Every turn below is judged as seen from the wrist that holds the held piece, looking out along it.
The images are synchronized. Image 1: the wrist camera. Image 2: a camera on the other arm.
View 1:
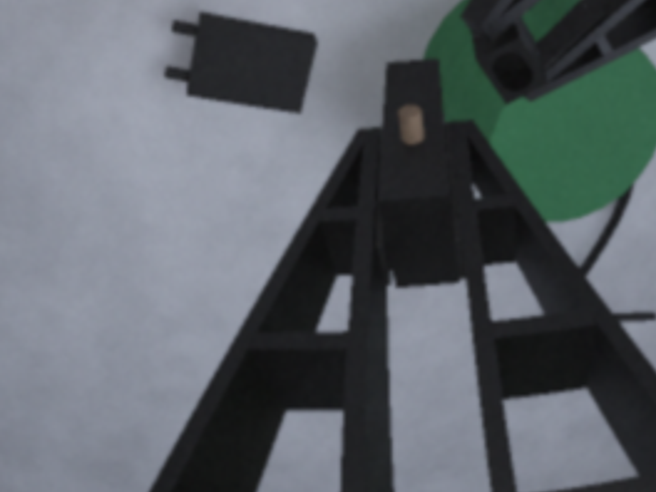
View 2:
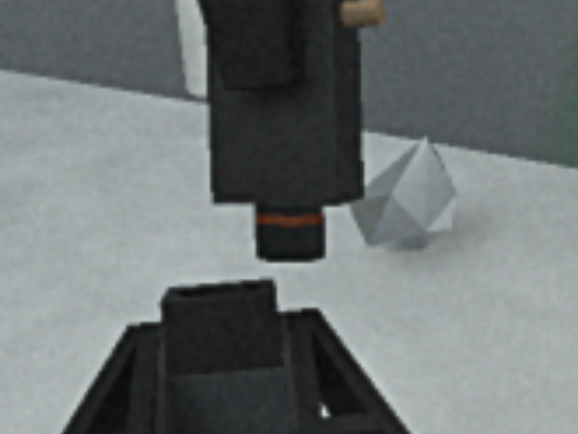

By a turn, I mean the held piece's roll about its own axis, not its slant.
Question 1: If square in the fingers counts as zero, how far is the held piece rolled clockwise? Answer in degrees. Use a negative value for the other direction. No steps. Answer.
0
